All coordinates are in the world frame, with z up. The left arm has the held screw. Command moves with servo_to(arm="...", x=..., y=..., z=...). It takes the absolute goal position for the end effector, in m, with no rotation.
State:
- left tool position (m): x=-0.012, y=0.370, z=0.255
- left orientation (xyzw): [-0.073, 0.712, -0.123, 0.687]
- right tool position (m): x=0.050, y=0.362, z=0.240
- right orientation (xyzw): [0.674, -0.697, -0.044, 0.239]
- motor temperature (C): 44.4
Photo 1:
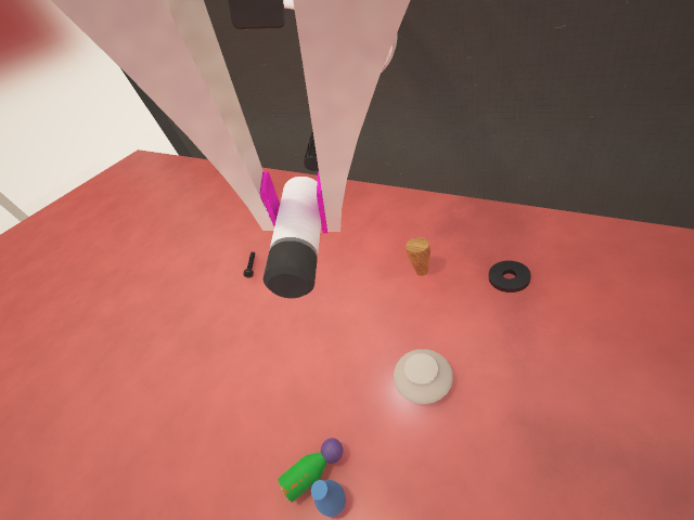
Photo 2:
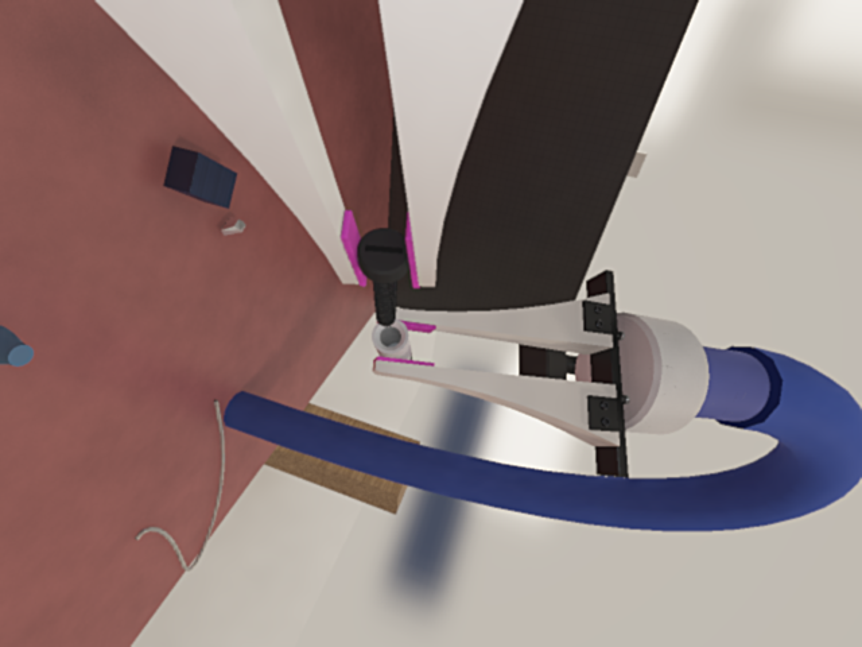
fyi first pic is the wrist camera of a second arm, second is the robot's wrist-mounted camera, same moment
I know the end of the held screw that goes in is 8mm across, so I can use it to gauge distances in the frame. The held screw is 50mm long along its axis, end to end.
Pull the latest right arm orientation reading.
[0.674, -0.697, -0.044, 0.239]
